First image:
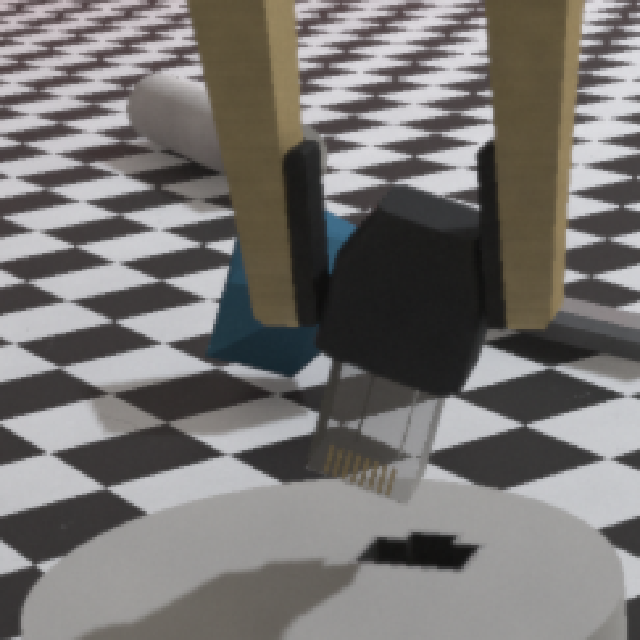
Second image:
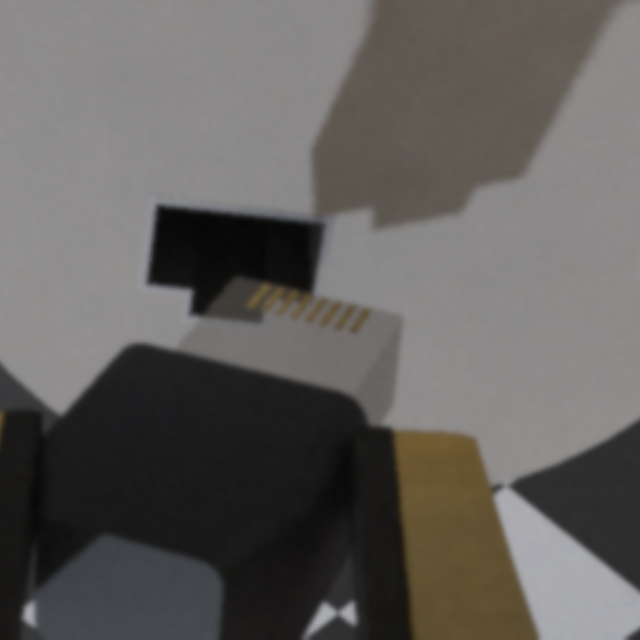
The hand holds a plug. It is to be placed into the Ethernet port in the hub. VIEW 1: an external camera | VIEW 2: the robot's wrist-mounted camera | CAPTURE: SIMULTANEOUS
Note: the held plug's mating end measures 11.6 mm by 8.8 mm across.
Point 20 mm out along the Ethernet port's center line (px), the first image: (405, 374)
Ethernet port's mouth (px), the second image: (235, 254)
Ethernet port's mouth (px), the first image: (418, 553)
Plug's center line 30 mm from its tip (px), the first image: (430, 229)
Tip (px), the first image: (364, 472)
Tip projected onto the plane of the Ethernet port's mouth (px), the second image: (312, 263)
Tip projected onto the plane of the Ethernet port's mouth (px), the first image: (370, 549)
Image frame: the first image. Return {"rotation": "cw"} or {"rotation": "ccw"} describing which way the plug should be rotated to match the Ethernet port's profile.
{"rotation": "cw"}
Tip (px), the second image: (315, 338)
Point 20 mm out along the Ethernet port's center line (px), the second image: (231, 438)
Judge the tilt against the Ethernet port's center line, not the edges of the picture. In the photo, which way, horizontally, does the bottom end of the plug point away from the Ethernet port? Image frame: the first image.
Left
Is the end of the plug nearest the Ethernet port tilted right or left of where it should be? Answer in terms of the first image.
left
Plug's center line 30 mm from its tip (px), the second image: (141, 581)
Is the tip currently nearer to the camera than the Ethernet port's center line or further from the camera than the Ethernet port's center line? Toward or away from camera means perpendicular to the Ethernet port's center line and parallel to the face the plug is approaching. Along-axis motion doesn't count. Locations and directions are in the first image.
Further
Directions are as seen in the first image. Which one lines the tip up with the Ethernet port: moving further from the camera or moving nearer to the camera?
Nearer
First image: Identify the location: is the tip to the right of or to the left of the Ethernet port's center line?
Left
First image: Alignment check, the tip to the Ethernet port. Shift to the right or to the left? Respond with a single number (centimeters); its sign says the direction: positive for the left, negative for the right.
-0.51
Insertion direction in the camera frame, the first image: [0.07, 0.97, 0.22]
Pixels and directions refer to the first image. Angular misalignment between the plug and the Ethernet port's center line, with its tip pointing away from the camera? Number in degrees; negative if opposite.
14
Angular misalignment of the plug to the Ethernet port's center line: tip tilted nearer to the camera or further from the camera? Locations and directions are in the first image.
Further
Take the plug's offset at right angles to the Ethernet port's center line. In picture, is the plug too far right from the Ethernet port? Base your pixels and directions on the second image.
Yes
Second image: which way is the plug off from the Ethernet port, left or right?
right
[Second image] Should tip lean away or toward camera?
toward
